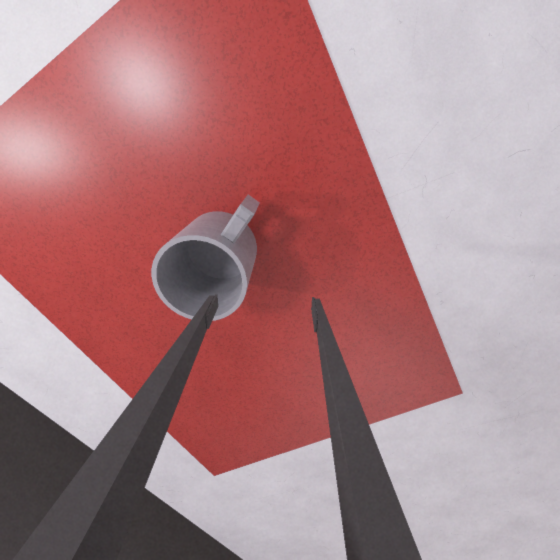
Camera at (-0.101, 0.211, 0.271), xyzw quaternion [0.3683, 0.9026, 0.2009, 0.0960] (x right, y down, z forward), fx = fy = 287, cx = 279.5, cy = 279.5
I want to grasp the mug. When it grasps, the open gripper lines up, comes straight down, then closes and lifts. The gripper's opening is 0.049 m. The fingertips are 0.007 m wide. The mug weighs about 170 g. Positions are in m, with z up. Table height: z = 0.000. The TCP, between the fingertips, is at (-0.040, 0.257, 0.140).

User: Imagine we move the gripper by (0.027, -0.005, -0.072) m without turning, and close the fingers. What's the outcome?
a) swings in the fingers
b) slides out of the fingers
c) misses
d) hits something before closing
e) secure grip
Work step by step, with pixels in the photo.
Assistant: Open fingertips: (211, 271) and (274, 273)
Their height above the table: 0.068 m
Way in: clear.
The fingers overlap it by 0.009 m from their tips.
Width at the pads: 0.003 m
Once gripped, the pads press on it head-on.
Weight: about 170 g
Center of mass: (216, 254), 0.030 m horizontally from the middle of where it's gripped
The pads can hold that.
Answer: e

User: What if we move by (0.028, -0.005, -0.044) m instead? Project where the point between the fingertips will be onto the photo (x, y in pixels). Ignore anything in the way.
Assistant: (236, 289)

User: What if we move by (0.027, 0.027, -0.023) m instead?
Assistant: (268, 335)
